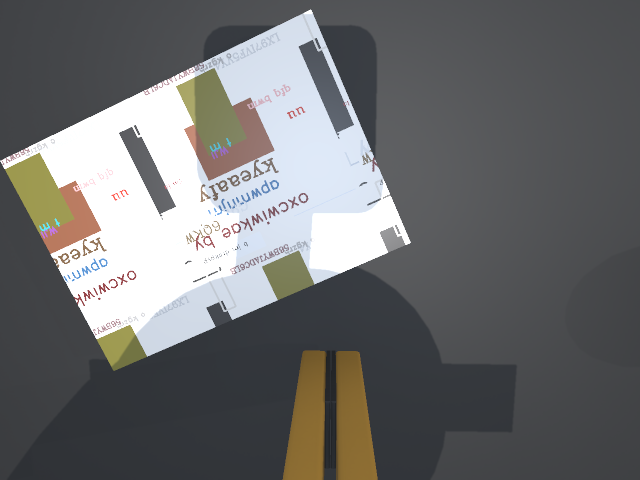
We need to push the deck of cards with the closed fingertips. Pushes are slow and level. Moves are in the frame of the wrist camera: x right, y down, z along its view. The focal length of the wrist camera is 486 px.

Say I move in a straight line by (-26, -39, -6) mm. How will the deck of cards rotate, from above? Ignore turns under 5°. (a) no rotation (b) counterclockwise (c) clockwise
a

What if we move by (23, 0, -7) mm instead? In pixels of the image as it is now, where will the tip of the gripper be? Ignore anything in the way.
(411, 384)

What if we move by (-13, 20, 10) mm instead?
(290, 430)
